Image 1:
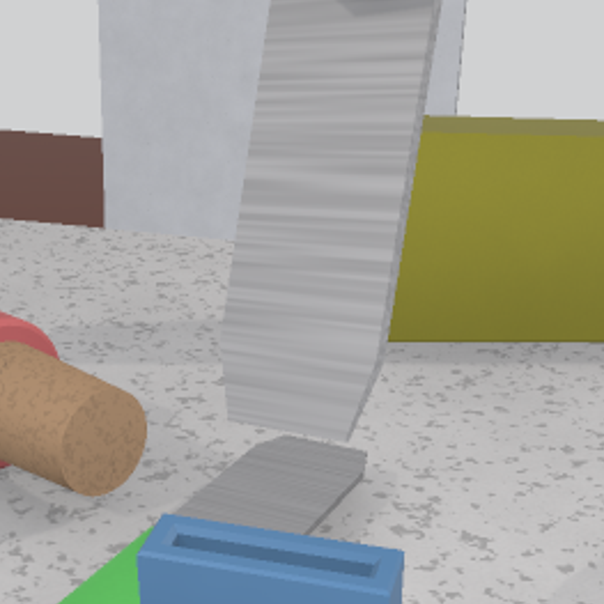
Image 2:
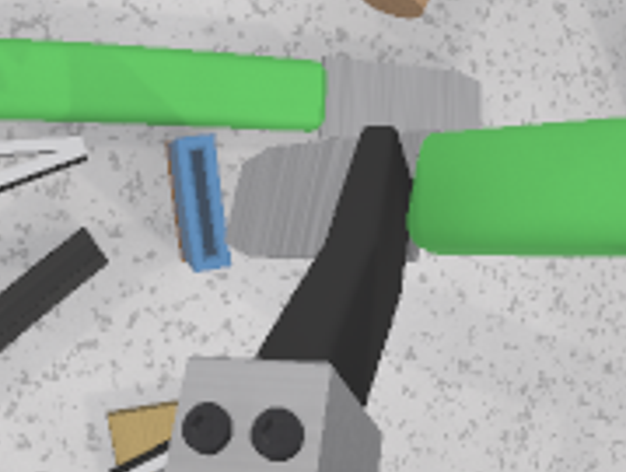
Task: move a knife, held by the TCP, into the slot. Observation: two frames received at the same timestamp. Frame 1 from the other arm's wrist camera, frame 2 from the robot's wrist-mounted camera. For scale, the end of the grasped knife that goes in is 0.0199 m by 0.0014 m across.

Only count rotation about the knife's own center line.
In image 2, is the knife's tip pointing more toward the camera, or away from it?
Away

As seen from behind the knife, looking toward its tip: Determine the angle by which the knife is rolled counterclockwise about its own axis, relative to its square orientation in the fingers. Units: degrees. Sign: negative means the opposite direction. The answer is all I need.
-15

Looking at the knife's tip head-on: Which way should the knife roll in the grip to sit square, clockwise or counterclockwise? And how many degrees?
Clockwise, 15 deg

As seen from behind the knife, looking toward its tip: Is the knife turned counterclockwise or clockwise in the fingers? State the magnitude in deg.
Clockwise, 15 deg

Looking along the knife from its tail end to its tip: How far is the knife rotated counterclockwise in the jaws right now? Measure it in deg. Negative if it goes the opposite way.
-15
